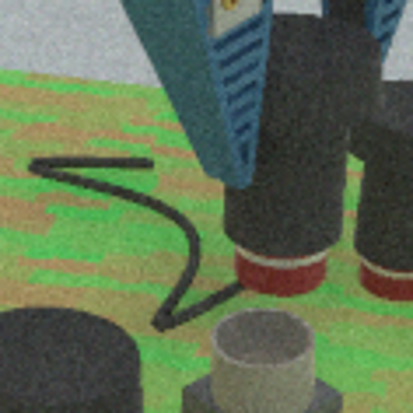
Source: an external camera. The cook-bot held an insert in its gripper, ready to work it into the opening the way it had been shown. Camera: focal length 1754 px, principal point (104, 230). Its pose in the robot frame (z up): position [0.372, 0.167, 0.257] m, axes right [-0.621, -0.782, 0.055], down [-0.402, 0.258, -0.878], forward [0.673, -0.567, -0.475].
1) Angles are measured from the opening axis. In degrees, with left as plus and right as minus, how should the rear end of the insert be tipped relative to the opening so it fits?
+2°
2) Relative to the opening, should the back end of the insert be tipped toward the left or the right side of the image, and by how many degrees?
Toward the left side, 2 degrees
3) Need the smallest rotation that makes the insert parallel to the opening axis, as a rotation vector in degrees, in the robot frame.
[-5, -3, 0]
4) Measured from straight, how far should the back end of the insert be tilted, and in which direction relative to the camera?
5°, toward the camera
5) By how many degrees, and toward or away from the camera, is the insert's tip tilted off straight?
5 degrees, toward the camera.
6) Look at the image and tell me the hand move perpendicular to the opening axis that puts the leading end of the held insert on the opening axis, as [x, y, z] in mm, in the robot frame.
[-5.2, 10.8, -1.3]
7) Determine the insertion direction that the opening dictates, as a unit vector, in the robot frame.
[0.00, -0.12, -0.99]
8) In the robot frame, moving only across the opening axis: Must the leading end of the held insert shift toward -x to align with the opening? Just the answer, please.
yes
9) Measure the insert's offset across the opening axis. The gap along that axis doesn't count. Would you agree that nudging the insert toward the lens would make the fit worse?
No
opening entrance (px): (263, 337)
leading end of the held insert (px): (280, 275)
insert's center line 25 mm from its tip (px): (284, 193)
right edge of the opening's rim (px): (310, 338)
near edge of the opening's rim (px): (262, 365)
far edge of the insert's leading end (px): (280, 254)
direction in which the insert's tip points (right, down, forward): [0.00, 0.89, 0.46]
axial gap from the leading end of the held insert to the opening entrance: 13 mm
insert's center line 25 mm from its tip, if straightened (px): (281, 197)
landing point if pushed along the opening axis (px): (279, 313)
